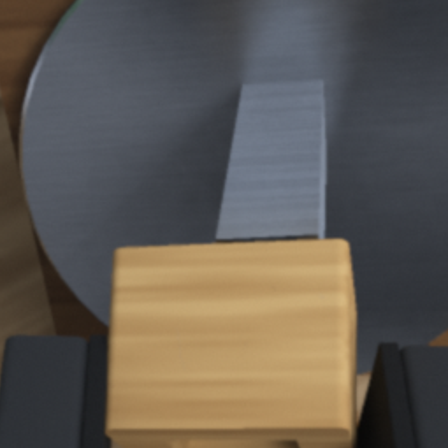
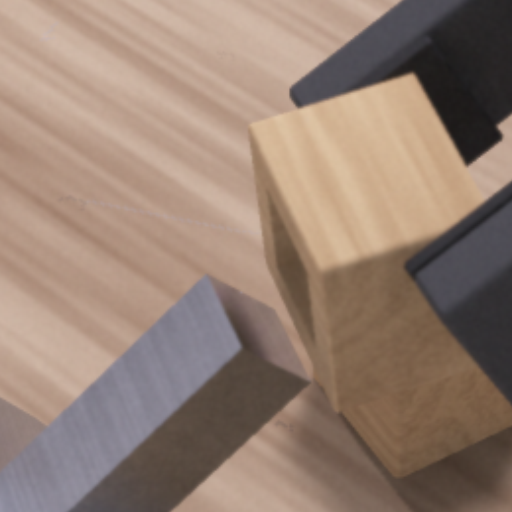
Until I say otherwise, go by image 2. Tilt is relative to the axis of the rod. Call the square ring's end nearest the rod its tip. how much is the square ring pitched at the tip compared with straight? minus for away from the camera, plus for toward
+28°

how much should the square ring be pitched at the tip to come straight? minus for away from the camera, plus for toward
-28°

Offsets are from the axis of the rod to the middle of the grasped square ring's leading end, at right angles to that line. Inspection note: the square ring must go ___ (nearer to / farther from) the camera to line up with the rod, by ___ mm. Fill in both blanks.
Farther from, 6.1 mm

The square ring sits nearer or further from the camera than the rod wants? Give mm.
Nearer, 6.1 mm.

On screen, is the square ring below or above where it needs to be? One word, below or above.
above

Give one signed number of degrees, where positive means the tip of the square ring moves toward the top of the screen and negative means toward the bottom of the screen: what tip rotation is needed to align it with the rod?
-25
